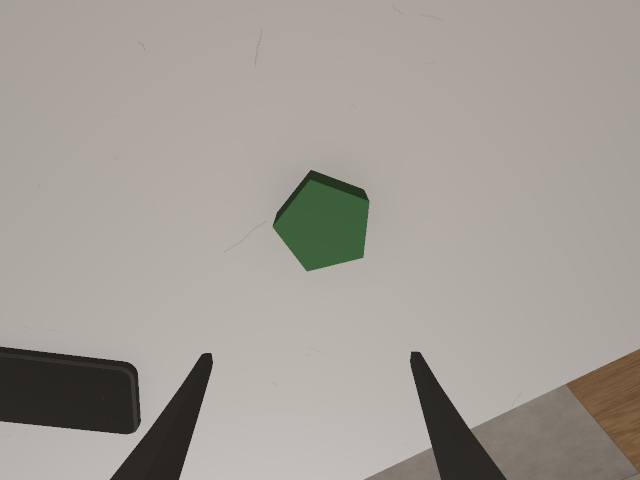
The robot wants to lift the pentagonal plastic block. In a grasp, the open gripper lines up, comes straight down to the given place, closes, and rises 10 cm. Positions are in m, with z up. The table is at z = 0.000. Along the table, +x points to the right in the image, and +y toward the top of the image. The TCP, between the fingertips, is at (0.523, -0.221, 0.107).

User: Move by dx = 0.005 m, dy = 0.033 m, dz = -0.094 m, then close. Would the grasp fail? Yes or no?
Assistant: Yes

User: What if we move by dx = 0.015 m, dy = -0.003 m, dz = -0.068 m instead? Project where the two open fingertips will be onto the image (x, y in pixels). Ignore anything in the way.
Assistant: (280, 265) and (406, 264)

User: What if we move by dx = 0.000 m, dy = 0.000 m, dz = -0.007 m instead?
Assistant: (218, 342) and (405, 341)

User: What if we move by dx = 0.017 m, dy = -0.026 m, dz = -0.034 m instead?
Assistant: (279, 347) and (423, 346)

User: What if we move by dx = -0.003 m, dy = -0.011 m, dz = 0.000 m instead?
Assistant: (207, 383) and (398, 382)
